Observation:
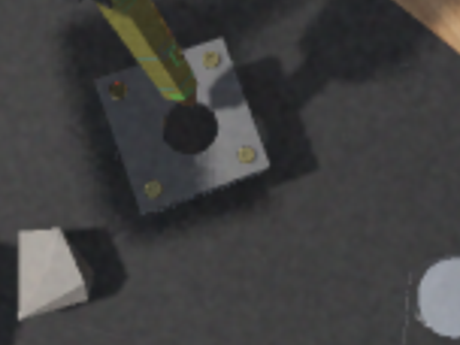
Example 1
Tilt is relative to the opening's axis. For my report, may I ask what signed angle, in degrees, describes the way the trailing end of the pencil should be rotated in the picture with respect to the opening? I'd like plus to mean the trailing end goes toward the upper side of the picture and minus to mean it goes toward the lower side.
-15.6°
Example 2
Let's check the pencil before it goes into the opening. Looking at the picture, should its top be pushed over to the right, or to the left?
Right
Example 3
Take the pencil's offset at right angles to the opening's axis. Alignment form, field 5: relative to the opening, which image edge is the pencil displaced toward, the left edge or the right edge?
Right edge
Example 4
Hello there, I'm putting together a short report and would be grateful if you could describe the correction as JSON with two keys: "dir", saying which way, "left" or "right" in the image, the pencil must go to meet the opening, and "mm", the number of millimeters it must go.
{"dir": "left", "mm": 1}
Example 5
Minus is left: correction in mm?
-1 mm
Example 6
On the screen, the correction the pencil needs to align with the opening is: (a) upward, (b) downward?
(b) downward
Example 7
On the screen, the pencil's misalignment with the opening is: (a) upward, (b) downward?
(a) upward
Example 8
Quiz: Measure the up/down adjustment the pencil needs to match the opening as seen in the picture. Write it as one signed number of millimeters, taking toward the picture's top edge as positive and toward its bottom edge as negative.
-5 mm
